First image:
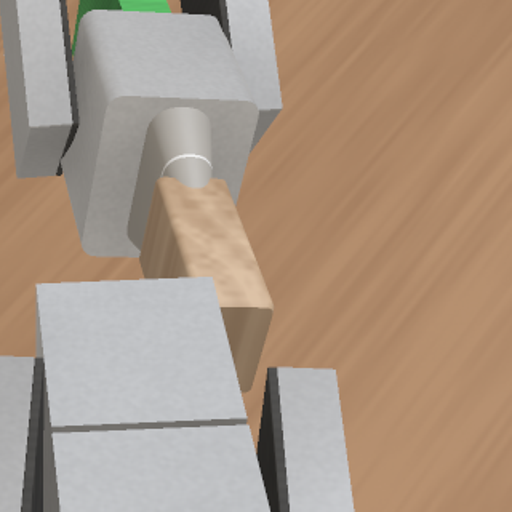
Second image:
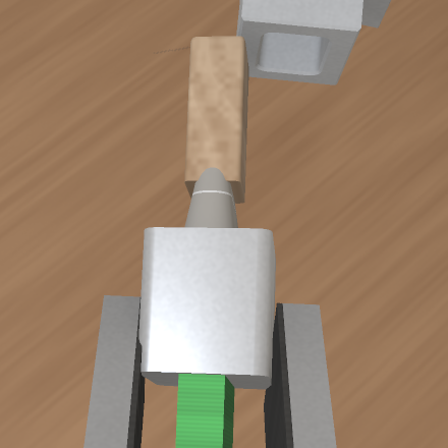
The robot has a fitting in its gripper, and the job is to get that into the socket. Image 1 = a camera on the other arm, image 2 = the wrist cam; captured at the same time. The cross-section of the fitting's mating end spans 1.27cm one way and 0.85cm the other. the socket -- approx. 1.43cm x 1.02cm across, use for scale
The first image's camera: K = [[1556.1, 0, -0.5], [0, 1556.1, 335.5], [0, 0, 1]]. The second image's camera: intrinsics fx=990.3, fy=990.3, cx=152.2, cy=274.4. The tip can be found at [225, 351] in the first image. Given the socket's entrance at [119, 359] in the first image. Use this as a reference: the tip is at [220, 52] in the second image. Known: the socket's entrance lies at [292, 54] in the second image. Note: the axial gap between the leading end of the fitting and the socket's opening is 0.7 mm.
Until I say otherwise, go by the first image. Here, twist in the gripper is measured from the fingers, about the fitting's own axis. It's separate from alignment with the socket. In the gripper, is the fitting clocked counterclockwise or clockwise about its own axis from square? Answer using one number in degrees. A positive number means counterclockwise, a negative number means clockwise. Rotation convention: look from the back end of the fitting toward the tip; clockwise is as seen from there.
7
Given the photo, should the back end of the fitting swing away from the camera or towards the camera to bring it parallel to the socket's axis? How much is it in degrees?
away, 1 degree
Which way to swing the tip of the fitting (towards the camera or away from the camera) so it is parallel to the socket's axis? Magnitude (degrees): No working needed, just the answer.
towards, 1 degree
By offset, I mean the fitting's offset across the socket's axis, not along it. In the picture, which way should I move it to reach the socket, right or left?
left
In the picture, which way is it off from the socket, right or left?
right
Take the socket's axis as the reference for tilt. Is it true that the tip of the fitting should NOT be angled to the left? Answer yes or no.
no
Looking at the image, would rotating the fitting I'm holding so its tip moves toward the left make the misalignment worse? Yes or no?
No
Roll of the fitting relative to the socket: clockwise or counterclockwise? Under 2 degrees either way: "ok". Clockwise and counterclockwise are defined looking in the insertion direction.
counterclockwise
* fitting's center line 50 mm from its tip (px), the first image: [141, 103]
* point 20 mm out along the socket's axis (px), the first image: [101, 246]
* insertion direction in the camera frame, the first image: [0.05, 0.65, -0.76]
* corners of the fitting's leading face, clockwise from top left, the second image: [191, 36], [243, 35], [248, 66], [199, 67]
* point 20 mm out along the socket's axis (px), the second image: [281, 174]
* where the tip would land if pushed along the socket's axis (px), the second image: [221, 48]
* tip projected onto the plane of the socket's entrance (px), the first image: [226, 355]
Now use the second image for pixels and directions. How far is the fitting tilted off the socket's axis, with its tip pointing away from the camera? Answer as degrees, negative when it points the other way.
0
